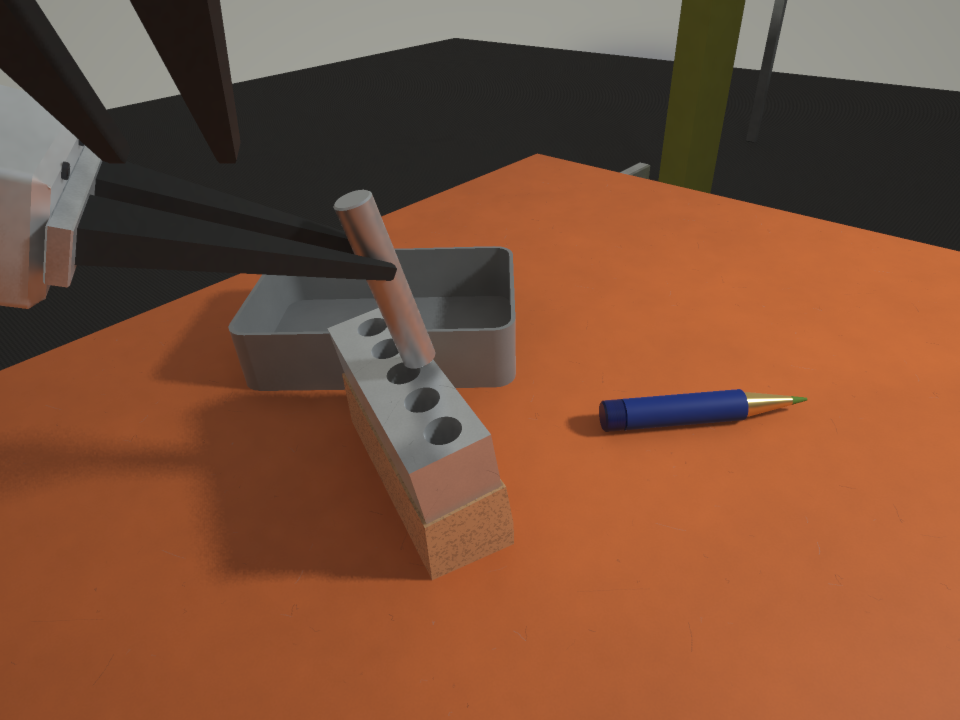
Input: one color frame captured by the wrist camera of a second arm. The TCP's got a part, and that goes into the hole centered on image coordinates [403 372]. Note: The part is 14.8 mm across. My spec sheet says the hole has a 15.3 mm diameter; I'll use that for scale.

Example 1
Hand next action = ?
Tilt the part's tail end 6° to the right, pivoting on its leading end. Move the part 8.6 mm to the left and 1.4 mm nearer to the camera. Then guide it straight in.
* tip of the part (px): [419, 358]
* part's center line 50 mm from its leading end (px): [379, 262]
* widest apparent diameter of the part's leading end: 30 px
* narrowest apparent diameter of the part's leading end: 18 px
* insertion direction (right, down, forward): [0.16, 0.77, 0.62]
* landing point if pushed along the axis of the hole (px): [421, 365]
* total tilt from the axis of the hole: 6°
